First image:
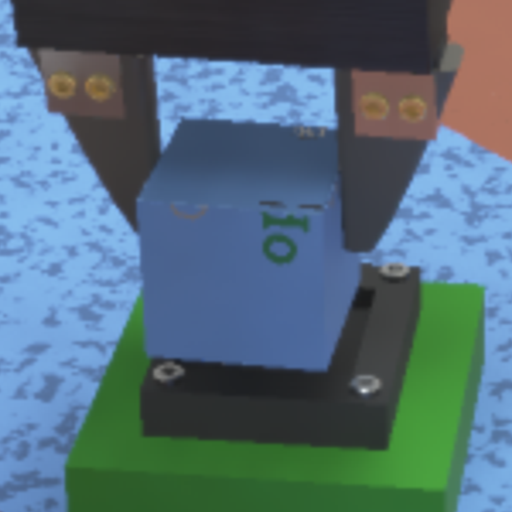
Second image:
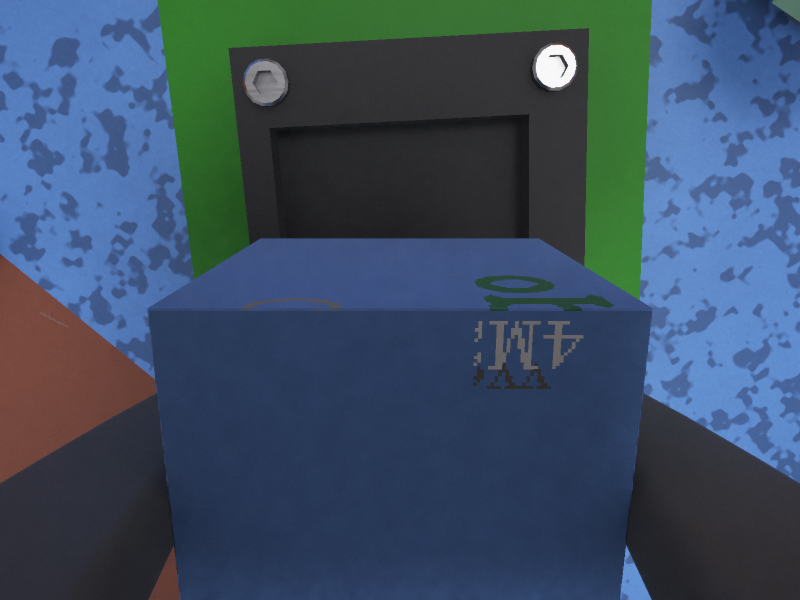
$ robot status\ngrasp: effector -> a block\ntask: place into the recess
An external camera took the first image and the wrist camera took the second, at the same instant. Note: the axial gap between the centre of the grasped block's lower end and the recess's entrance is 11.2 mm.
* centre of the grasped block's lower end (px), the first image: (255, 317)
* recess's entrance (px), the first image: (276, 325)
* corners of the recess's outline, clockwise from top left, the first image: (205, 278), (376, 288), (352, 375), (171, 365)
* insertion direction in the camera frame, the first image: [0.00, 0.89, 0.46]
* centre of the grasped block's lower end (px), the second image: (399, 368)
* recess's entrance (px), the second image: (405, 250)
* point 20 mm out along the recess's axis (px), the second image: (406, 270)
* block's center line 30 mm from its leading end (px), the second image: (400, 477)
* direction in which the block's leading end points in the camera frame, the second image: [0.00, -0.25, 0.97]
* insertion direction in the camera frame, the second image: [0.00, -0.22, 0.98]
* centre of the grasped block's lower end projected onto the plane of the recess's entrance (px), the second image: (399, 346)
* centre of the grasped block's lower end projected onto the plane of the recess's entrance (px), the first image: (257, 361)

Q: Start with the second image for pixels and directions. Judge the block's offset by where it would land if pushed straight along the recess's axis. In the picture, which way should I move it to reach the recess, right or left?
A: right

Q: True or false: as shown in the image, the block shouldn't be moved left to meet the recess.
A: True

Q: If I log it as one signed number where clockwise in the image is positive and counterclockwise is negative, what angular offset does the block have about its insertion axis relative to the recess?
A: 3°

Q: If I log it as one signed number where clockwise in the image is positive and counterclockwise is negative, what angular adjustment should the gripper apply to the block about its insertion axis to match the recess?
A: -3°

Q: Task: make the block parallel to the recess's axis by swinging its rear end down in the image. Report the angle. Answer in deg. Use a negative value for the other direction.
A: -2

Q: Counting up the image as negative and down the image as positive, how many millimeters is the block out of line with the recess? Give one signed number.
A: +16.4 mm
